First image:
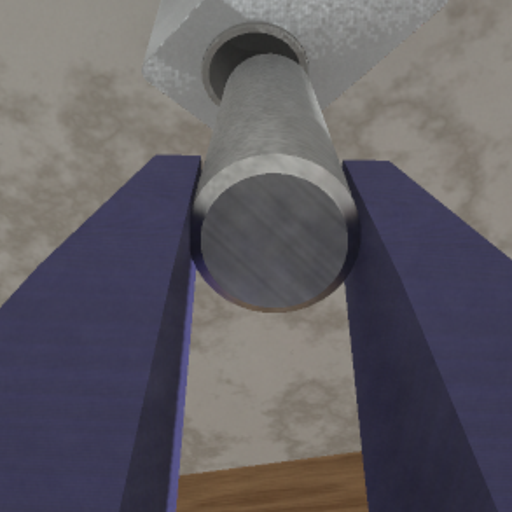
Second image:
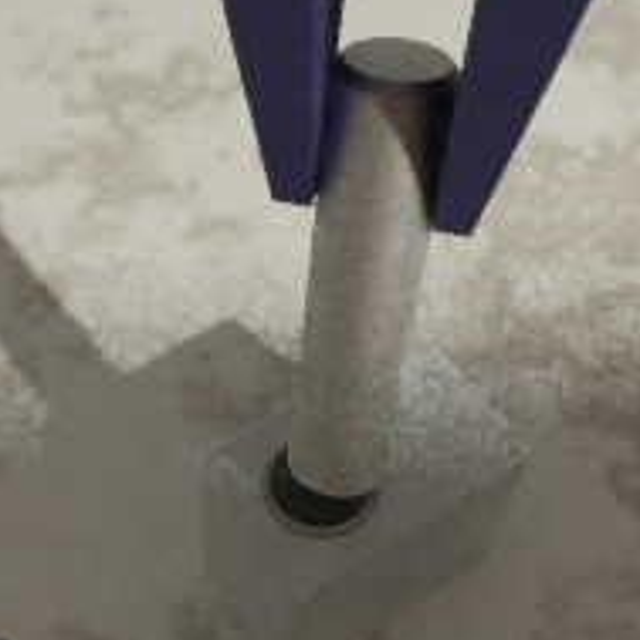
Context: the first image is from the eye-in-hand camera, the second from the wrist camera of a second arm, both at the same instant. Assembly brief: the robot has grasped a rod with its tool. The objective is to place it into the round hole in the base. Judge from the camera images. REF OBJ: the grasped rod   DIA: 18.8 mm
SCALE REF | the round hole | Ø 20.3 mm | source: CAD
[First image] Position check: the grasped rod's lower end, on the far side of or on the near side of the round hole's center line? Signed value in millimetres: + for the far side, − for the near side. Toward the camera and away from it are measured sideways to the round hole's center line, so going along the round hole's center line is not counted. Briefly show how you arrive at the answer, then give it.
The first image: tip at [268, 96], round hole at [254, 74]
The second image: tip at [336, 470], round hole at [320, 482]
Let g be the gap along the axis, d the offset away from the first image's camera, and s the offset to the right in the first image
s ≈ 2.8 mm
In the first image it looks 4.7 mm out along the axis: 0.48 g + 0.88 d - 0.02 s = 4.7
In the second image it looks 2.5 mm out along the axis: 0.53 g - 0.85 d - 0.07 s = 2.5
Solving: g = 7.3 mm, d = 1.4 mm
Final answer: 1.4
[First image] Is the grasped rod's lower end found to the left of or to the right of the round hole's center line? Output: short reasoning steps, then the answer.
Tip at [268, 96], round hole at [254, 74]
Gap along the axis ≈ 7.4 mm
Pushed straight in, it lands at [267, 79]
Its miss has a component of 12.9 px right
Scale that way ≈ 4.55 px/mm
Offset = 12.9 / 4.55 = 2.8 mm
Final answer: Right
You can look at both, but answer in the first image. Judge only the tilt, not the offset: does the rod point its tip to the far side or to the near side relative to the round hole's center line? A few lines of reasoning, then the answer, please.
If it were straight, the rod would be seen about 31° from end-on
It's seen about 12° from end-on
Its tail end leans 31 - 12 = 19° to the near side, so its tip points to the far side
Final answer: Far side
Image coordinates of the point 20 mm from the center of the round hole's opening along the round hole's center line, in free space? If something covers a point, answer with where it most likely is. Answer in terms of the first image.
[254, 124]
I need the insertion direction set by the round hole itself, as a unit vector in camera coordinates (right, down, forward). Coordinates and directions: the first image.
[0.05, -0.59, 0.80]
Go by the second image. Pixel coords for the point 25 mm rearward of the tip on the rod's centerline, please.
[353, 358]
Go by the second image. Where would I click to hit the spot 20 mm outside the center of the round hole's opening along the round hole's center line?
[327, 424]
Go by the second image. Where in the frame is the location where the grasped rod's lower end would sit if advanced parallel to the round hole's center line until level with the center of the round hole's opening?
[333, 490]
